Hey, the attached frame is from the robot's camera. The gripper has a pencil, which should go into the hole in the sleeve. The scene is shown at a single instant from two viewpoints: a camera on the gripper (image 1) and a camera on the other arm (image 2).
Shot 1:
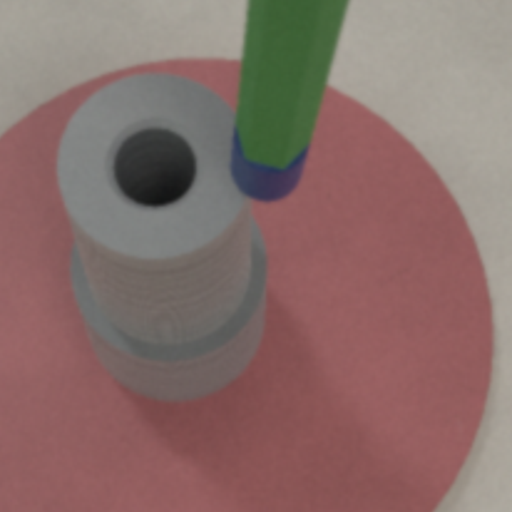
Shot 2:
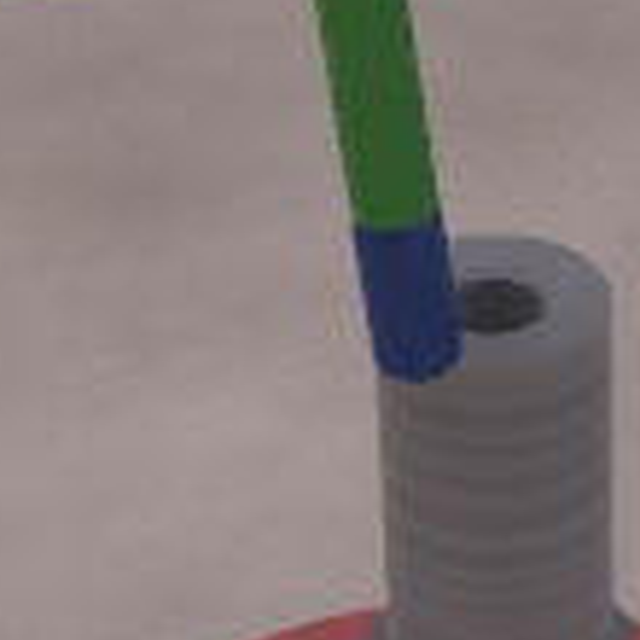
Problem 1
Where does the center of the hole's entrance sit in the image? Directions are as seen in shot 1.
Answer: (154, 164)
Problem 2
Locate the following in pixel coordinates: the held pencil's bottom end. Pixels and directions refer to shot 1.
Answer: (266, 168)
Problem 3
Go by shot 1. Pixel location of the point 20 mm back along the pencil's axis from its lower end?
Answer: (276, 116)
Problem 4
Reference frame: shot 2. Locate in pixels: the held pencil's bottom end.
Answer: (420, 364)
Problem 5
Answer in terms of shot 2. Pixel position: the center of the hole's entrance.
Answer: (492, 299)
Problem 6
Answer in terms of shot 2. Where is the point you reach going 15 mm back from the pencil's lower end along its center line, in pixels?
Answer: (393, 201)
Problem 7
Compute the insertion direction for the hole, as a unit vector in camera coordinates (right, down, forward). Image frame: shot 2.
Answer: [0.03, 0.73, 0.68]
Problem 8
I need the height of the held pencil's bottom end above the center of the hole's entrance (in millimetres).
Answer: 0.4
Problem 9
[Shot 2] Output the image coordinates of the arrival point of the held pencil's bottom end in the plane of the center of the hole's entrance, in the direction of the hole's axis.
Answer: (420, 368)
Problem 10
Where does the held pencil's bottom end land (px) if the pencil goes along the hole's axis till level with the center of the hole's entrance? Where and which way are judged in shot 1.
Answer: (266, 170)
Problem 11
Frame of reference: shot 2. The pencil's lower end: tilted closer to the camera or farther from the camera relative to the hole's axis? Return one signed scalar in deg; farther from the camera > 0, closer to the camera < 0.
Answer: -1.3
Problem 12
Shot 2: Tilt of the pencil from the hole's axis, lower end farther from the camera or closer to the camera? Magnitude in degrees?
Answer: 1.3° closer
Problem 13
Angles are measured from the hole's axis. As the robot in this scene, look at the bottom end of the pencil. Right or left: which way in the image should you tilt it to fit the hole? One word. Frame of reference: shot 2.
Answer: left
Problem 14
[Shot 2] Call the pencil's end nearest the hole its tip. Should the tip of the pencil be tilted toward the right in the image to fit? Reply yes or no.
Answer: no
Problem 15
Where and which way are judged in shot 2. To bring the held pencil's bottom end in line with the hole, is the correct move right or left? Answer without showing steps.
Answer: Right
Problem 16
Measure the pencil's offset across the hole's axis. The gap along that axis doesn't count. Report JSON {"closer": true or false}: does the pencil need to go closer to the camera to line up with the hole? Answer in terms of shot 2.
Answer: {"closer": false}
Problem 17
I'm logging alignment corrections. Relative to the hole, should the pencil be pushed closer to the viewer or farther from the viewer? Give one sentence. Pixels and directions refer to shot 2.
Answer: It should be pushed farther from the viewer.
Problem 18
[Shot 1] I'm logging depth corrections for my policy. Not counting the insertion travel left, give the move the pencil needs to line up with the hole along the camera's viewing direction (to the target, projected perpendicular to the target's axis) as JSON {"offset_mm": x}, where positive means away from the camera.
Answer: {"offset_mm": 1.1}
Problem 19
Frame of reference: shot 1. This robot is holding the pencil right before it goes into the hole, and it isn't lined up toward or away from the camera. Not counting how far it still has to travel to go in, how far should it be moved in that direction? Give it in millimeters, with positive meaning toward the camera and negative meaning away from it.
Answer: -1.1 mm
